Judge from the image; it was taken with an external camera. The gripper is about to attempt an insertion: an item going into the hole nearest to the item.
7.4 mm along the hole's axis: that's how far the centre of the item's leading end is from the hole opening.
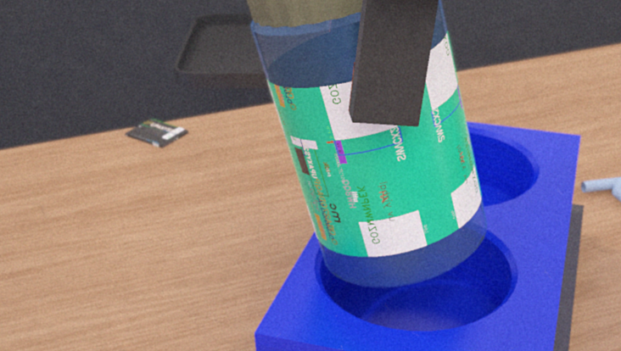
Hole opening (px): (415, 264)
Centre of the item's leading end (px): (405, 241)
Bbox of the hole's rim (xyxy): [320, 213, 512, 326]
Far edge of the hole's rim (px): (417, 212)
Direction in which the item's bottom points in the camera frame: [0.25, 0.86, 0.45]
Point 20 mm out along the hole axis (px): (417, 219)
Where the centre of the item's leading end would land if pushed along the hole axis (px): (404, 258)
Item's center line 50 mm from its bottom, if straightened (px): (409, 120)
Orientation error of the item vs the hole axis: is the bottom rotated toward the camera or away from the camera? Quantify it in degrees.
Toward, 3.3°
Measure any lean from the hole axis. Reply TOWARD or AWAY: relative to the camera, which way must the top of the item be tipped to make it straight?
TOWARD
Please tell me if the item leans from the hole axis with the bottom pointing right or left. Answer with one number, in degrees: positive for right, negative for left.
14.4
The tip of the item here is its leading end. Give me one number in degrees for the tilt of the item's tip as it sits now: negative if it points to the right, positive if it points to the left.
-14.4°
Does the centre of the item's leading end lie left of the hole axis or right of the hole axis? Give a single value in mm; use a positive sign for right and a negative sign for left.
-4
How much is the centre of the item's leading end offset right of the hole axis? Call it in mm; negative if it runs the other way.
-4
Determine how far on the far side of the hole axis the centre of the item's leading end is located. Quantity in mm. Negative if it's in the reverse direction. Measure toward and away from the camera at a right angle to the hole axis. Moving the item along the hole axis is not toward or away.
4
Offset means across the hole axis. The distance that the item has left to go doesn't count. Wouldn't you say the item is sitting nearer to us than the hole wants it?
No
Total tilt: 14.7°
